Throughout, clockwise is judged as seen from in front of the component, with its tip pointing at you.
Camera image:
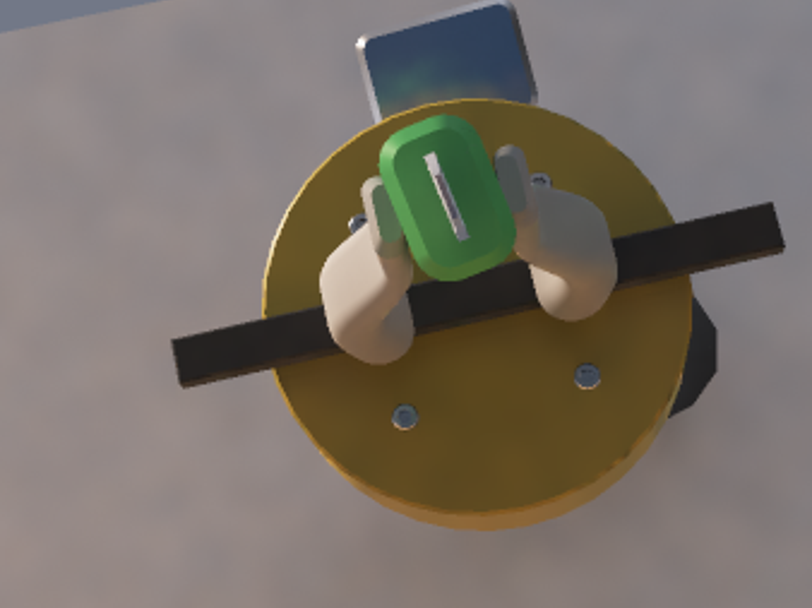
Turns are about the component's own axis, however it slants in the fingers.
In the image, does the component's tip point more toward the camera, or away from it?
toward

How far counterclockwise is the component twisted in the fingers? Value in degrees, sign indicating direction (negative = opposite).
9
